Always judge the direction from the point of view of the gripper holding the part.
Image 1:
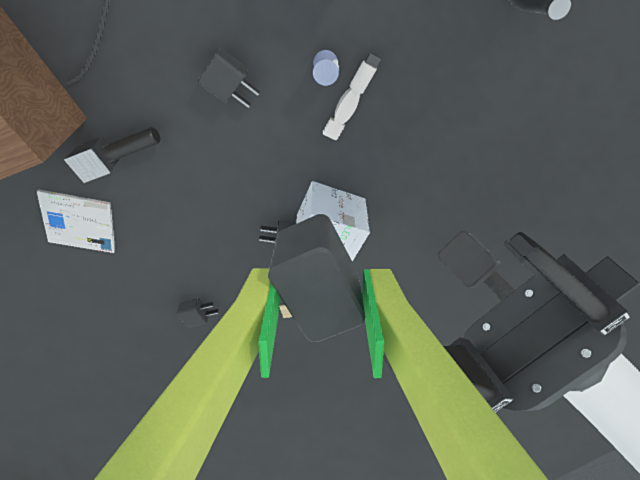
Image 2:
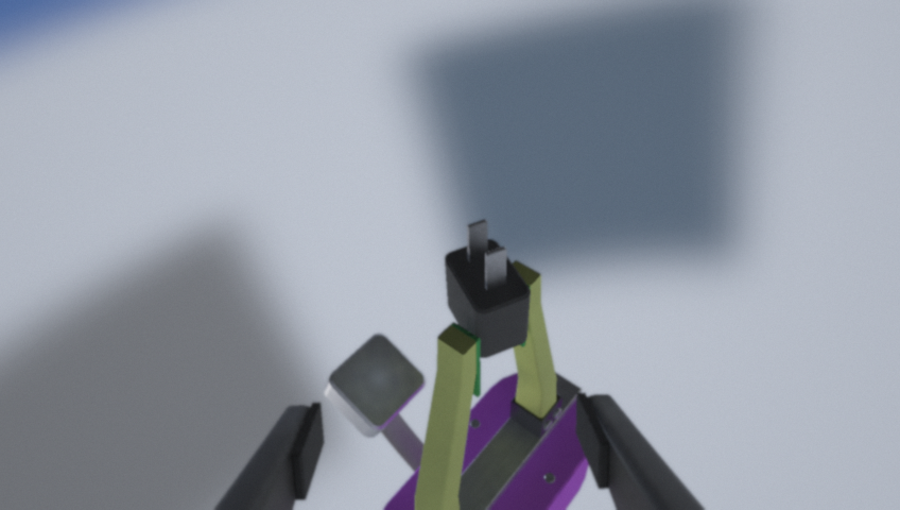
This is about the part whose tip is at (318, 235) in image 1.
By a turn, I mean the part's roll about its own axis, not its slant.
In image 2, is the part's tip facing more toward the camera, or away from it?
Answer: toward
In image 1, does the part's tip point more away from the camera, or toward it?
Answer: away
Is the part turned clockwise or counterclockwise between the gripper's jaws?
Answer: counterclockwise
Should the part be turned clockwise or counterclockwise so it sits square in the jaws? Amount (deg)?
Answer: clockwise, 26.2°
